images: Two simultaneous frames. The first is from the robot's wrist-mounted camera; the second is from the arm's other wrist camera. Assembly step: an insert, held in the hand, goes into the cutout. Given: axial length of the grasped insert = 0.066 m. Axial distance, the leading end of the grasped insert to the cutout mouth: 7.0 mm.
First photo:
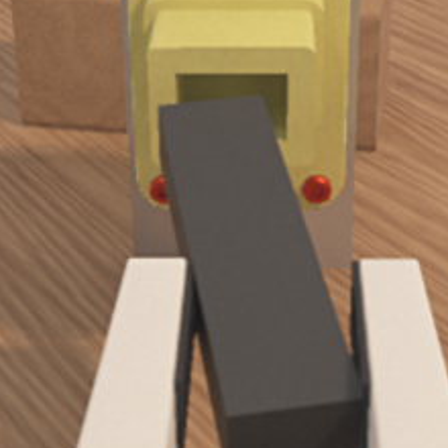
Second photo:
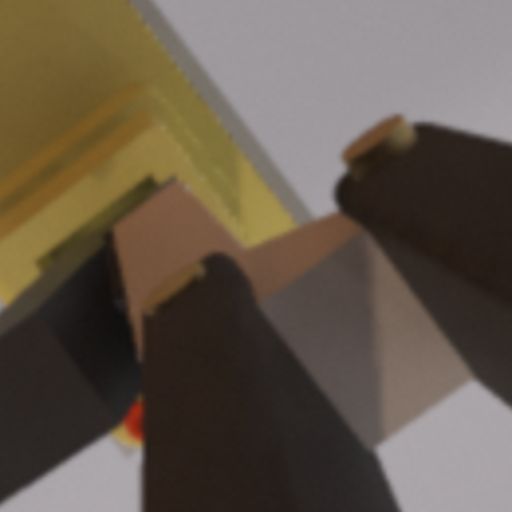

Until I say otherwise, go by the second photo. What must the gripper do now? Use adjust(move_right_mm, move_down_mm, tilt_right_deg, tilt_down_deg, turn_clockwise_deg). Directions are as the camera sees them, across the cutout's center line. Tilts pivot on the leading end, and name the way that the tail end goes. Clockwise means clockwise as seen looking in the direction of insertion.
adjust(-2.4, 2.3, 14, 0, 0)
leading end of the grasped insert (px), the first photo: (210, 128)
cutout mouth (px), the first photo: (232, 108)
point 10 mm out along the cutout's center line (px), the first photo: (230, 135)
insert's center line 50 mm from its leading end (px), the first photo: (270, 347)
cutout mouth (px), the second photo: (122, 257)
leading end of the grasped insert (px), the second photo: (145, 251)
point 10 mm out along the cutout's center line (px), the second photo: (126, 276)
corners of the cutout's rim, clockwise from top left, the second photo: (32, 262), (150, 173), (211, 252), (94, 339)
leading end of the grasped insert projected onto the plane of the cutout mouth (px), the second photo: (141, 239)
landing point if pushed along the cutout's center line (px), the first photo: (212, 110)
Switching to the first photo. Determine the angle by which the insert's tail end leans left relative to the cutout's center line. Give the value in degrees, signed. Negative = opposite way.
-12
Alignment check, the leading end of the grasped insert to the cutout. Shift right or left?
right
